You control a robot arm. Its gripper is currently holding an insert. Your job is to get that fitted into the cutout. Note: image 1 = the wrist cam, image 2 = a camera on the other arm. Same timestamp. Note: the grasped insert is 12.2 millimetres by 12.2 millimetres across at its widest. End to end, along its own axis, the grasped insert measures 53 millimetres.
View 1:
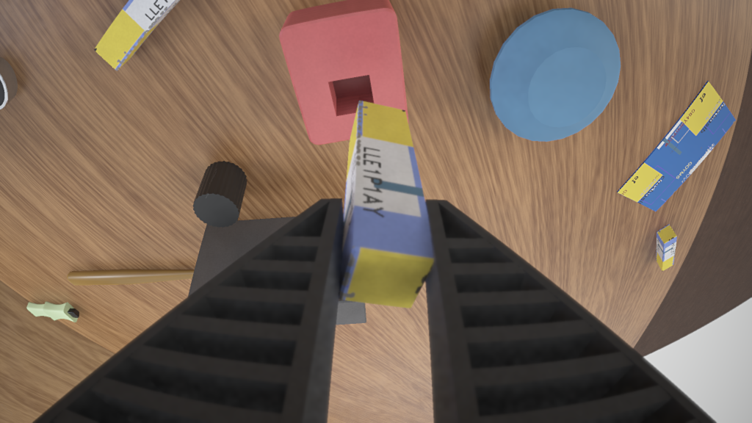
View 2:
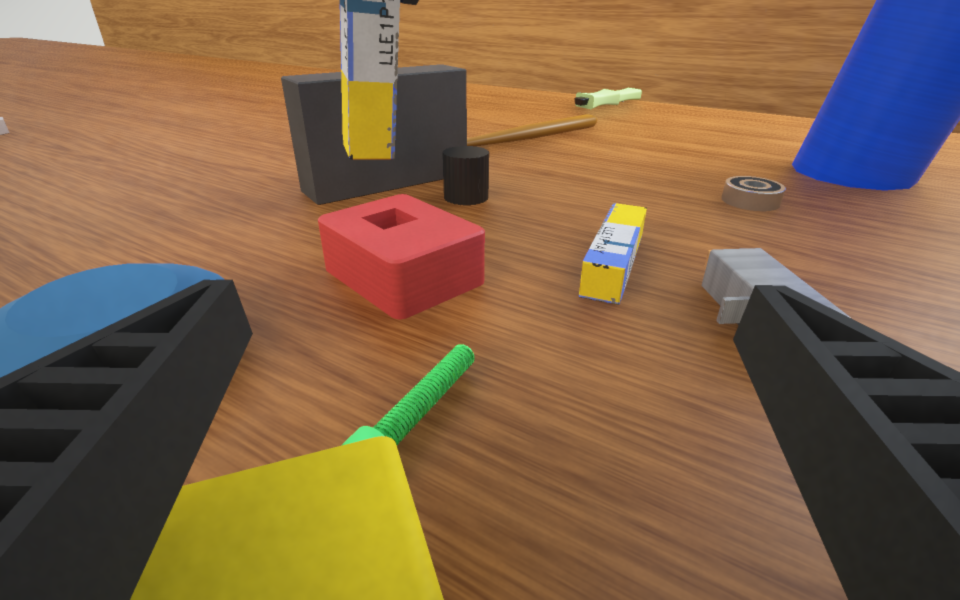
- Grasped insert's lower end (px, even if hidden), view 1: (376, 125)
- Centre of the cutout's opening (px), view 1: (352, 96)
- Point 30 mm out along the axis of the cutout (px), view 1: (355, 152)
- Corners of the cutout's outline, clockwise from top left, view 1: (328, 81), (369, 74), (375, 109), (336, 116)
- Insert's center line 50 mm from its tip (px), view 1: (384, 266)
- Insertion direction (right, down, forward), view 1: [-0.08, -0.72, 0.69]
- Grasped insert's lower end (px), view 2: (368, 152)
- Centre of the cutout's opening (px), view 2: (389, 218)
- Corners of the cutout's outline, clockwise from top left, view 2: (360, 217), (395, 207), (418, 218), (383, 229)
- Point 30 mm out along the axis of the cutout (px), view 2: (381, 118)
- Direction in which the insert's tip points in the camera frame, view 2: [-0.13, 0.81, 0.57]
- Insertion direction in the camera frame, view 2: [-0.01, 0.86, 0.51]
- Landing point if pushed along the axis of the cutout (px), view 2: (375, 225)
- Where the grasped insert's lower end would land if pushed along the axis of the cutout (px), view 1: (370, 87)
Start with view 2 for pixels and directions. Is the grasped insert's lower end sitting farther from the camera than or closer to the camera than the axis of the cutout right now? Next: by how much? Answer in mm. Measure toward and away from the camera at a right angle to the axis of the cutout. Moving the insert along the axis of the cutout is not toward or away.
Closer, 5 mm
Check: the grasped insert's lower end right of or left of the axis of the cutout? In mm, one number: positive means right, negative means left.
-4
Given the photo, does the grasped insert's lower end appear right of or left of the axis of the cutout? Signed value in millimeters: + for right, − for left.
-4
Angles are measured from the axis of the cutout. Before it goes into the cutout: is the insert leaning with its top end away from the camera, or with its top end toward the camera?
toward
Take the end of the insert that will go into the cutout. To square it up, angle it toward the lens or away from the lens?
Toward the lens
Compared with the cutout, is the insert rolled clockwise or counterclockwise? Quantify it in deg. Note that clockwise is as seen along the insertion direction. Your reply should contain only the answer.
Clockwise, 21.9°
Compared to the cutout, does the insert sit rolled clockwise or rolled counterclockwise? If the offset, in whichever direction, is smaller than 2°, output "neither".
Clockwise
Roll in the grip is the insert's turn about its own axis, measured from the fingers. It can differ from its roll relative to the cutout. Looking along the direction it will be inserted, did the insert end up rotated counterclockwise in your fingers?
No
